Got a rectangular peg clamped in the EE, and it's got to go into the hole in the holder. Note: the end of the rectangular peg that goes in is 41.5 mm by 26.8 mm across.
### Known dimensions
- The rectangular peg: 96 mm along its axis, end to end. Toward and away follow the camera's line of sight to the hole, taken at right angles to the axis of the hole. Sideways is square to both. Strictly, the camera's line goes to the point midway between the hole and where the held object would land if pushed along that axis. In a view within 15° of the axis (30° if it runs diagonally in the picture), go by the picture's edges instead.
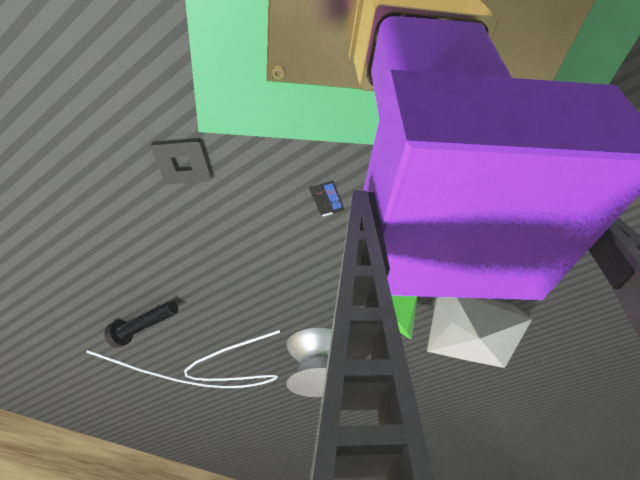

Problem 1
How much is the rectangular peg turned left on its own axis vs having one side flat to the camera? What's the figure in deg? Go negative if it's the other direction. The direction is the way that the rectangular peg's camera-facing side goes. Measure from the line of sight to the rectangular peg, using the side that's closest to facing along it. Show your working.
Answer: Across its tip, its midline runs from (375, 50) to (476, 57)
Square to the camera, that would run from (377, 76) to (479, 28)
So it's rolled about 32° right
So: -32

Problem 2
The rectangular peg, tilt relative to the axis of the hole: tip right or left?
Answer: right

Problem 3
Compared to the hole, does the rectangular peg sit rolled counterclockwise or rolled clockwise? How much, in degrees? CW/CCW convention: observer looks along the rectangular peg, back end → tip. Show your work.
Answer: Across its tip, its midline runs from (375, 50) to (476, 57)
Matched to the hole, that would run from (375, 48) to (476, 59)
So it's rolled about 2° counterclockwise
So: 2 degrees counterclockwise

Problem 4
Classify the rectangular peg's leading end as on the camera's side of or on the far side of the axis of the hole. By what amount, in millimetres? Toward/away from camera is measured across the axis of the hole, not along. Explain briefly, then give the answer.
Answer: Tip at (426, 53), hole at (425, 55)
Gap along the axis ≈ 1.6 mm
Pushed straight in, it lands at (425, 52)
Its miss has a component of 3.6 px towards the camera
Scale that way ≈ 2.27 px/mm
Offset = 3.6 / 2.27 = 1.6 mm
So: 1.6 mm to the camera's side

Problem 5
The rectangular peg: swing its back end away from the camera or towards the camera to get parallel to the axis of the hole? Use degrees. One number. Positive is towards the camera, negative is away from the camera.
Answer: 3

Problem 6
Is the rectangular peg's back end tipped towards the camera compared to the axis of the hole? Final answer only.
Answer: no

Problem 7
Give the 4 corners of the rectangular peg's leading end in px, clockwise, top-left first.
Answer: (381, 15), (489, 23), (465, 87), (369, 81)

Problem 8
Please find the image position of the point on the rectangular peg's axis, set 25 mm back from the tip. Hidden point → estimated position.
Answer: (438, 88)

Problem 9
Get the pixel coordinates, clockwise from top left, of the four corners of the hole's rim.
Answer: (381, 12), (490, 24), (464, 93), (366, 85)

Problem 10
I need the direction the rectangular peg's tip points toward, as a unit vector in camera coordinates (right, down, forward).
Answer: [-0.02, -0.78, 0.63]
